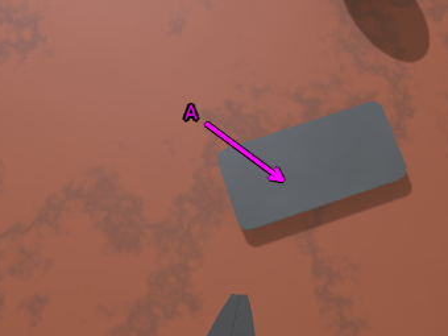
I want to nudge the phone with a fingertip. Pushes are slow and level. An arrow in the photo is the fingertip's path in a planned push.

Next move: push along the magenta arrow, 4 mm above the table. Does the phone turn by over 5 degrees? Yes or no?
Yes

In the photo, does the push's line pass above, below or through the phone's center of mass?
Below it

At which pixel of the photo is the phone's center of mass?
[311, 165]

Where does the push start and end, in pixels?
From [207, 124] to [281, 179]
